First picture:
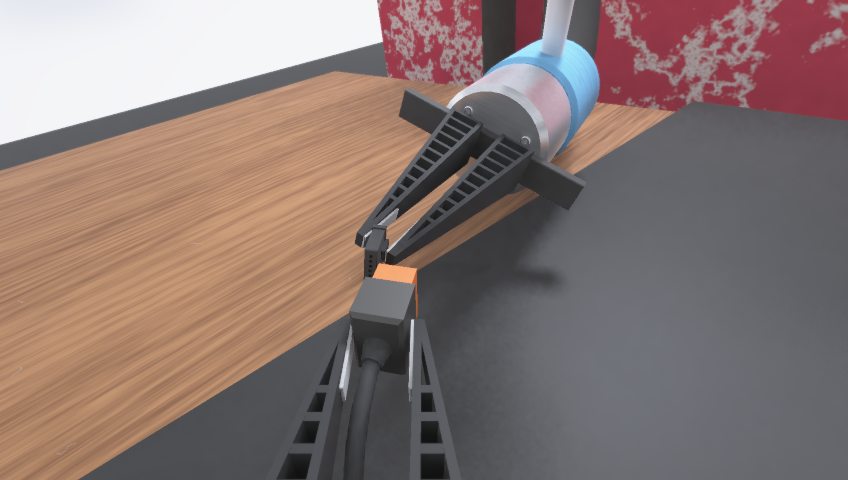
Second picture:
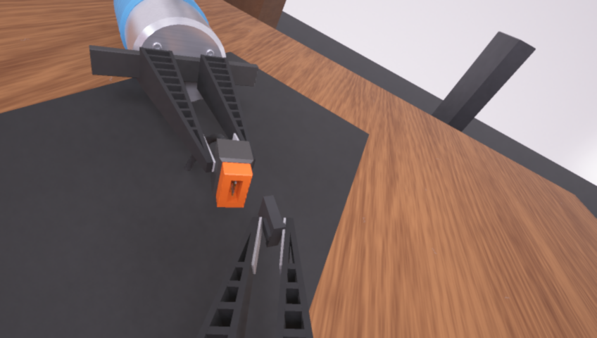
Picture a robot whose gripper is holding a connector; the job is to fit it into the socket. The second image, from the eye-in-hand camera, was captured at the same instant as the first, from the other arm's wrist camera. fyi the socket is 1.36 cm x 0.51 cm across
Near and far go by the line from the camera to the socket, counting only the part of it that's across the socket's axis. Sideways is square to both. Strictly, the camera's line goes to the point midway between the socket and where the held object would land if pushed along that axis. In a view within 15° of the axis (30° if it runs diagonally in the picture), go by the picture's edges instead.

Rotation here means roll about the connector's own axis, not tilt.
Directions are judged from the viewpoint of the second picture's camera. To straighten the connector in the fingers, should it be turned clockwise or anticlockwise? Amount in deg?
Anticlockwise, 16 deg

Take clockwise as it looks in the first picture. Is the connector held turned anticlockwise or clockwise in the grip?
Anticlockwise
